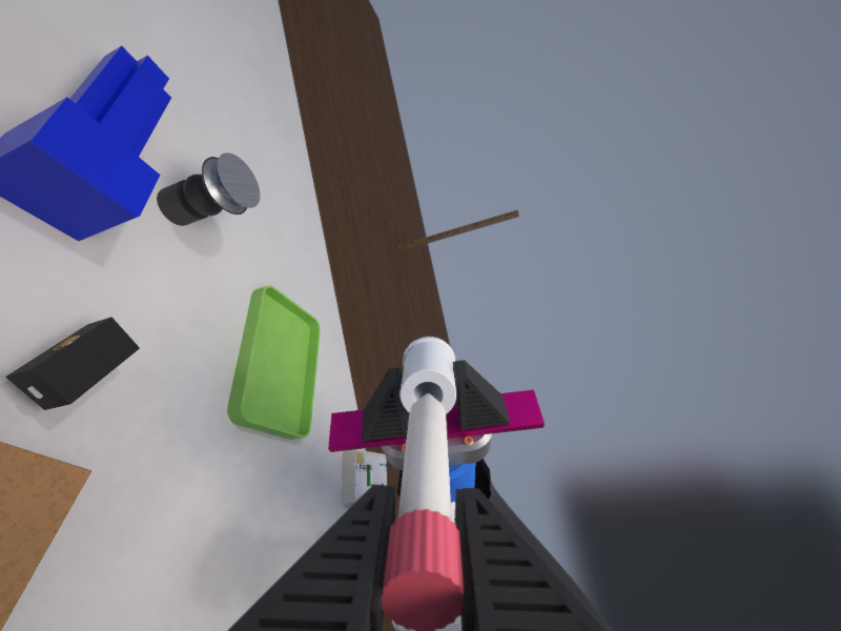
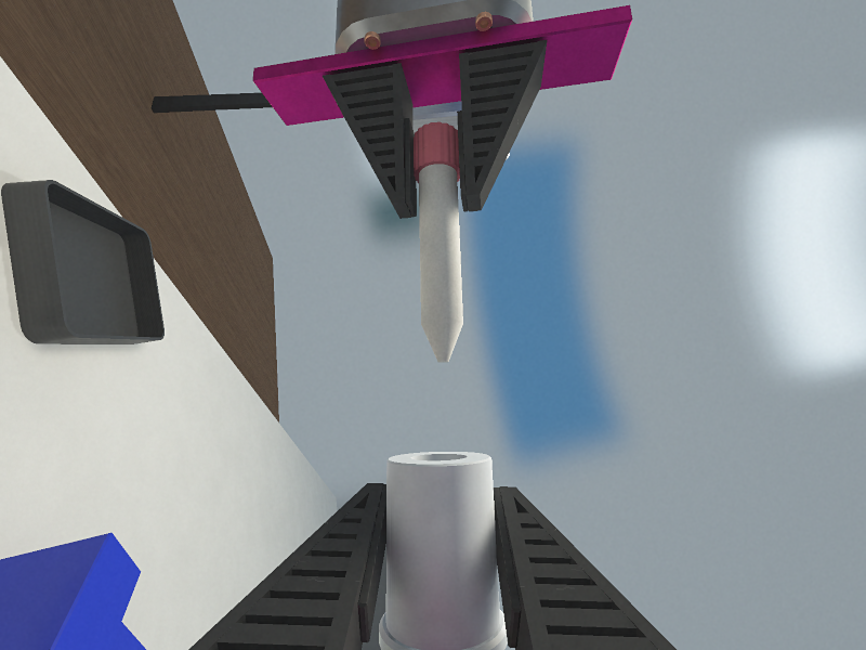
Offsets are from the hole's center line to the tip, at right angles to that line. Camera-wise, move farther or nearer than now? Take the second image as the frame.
Nearer
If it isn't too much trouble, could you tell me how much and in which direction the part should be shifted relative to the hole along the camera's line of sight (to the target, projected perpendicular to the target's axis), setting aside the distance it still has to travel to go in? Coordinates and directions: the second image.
12.5 mm toward the camera
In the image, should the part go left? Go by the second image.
Yes
